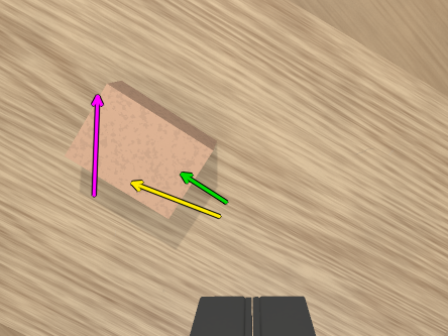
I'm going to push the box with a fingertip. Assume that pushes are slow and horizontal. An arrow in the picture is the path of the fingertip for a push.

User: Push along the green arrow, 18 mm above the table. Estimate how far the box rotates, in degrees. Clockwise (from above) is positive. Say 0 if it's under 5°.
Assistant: 0
